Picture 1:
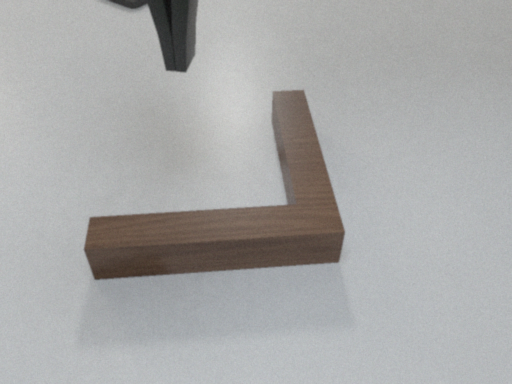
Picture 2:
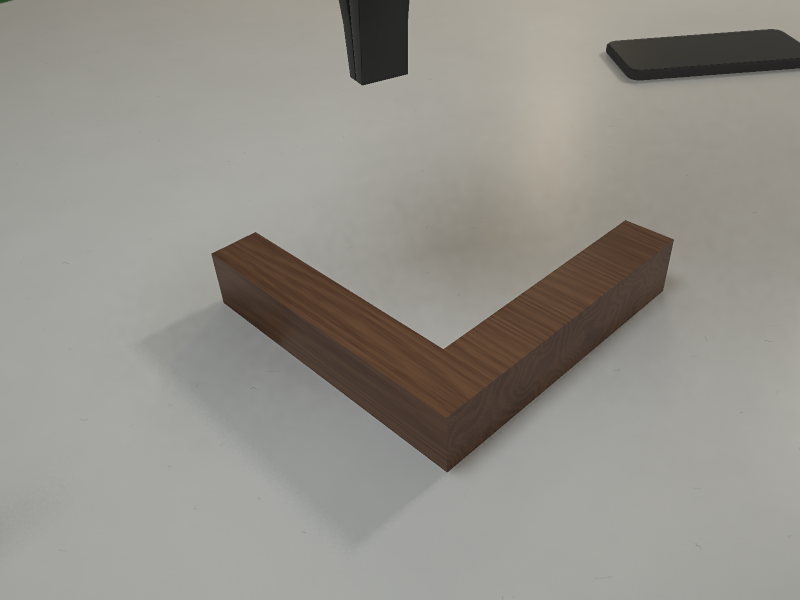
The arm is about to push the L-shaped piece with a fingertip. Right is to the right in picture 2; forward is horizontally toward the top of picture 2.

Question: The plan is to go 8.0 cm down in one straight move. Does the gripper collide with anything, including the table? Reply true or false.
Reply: false
